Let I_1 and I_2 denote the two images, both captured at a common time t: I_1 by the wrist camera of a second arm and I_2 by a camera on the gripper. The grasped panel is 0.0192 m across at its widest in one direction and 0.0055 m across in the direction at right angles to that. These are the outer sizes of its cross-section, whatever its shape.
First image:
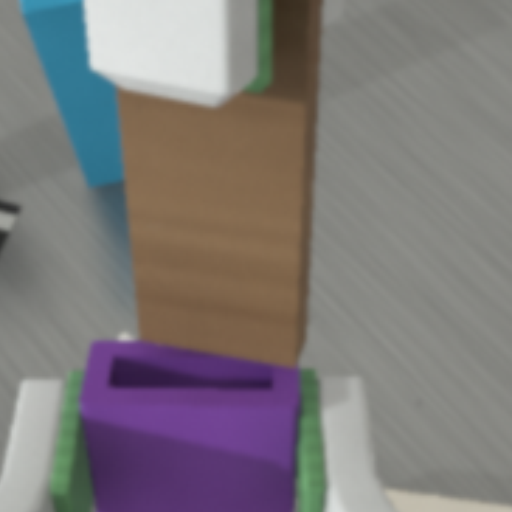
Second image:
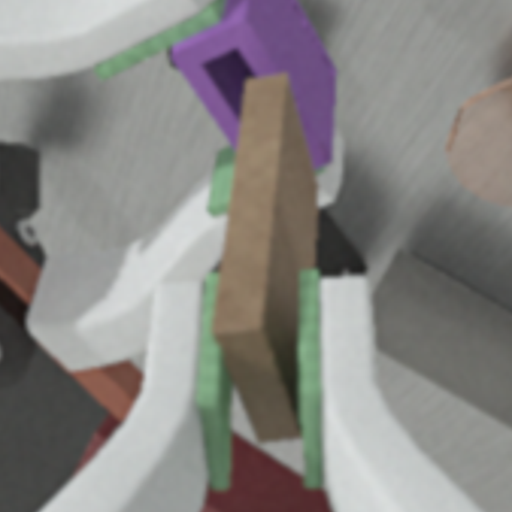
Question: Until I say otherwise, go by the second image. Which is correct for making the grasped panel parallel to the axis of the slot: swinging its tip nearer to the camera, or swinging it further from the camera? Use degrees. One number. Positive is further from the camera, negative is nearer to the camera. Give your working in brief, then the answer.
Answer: Tip at (284, 134)
30 mm back along its center line: (269, 283)
If it were straight, that would be at (269, 283)
The difference has a component of 0.0 px further from the camera
At about 6.01 px/mm, that's 0.0 / 6.01 = 0.0 mm
Its tail end leans asin(0.0 / 30) = 0° that way
So: 0
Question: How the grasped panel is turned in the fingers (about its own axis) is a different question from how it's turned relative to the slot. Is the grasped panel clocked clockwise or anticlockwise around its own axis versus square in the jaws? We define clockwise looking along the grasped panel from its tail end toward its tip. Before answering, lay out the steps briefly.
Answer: Across its tip, its midline runs from (265, 137) to (303, 130)
Square in the fingers, that would run from (264, 134) to (304, 134)
So it's rolled about 12° anticlockwise
So: anticlockwise
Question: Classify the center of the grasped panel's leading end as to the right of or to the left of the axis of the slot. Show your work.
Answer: Tip at (284, 134), slot at (254, 110)
Gap along the axis ≈ 2.6 mm
Pushed straight in, it lands at (285, 123)
Its miss has a component of 31.6 px to the right
Scale that way ≈ 7.18 px/mm
Offset = 31.6 / 7.18 = 4.4 mm
So: right
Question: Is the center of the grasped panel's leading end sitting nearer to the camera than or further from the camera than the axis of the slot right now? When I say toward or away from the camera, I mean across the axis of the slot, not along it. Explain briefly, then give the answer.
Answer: The second image: tip at (284, 134), slot at (254, 110)
The first image: tip at (222, 341), slot at (191, 372)
Let g be the gap along the axis, d the offset away from the second image's camera, and s the offset to the right in the second image
s ≈ 4.4 mm
In the second image it looks 2.6 mm out along the axis: 0.58 g + 0.82 d - 0.02 s = 2.6
In the first image it looks 3.5 mm out along the axis: 0.77 g - 0.41 d + 0.49 s = 3.5
Solving: g = 2.5 mm, d = 1.5 mm
So: further
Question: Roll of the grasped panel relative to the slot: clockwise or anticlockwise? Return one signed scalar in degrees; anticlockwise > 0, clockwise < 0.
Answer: -15
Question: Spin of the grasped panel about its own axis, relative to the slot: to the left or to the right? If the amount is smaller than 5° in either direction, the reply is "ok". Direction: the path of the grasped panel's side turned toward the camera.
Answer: right
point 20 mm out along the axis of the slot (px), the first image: (184, 227)
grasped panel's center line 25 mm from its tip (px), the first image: (218, 148)
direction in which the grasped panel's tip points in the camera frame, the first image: [0.02, 0.71, 0.70]
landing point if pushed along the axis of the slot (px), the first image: (223, 358)
